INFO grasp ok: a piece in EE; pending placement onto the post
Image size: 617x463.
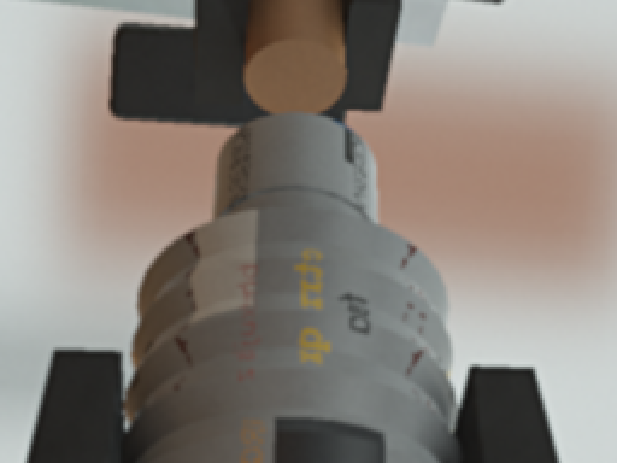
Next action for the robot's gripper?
It's lined up and straight, so guide it straight on.
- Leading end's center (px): (295, 170)
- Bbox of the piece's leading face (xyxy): [216, 110, 375, 225]
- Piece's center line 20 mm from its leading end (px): (293, 286)
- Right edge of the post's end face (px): (345, 78)
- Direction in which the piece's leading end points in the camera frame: [0.01, -0.74, 0.67]
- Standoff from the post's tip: 18.5 mm
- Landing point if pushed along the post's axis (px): (294, 79)
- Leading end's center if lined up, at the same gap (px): (296, 170)
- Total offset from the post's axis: 0.1 mm
